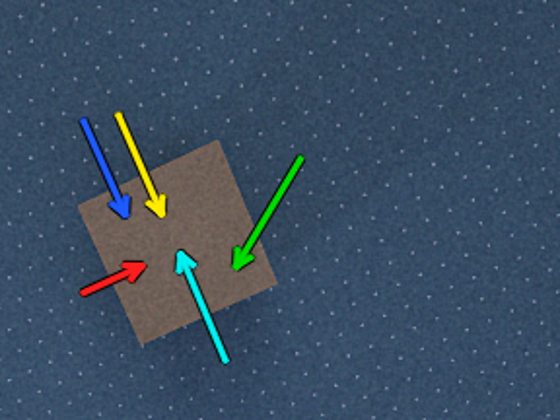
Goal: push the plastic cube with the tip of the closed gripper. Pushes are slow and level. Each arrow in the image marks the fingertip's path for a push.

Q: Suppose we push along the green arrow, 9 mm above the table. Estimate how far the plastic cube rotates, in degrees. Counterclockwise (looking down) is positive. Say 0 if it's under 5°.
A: -44
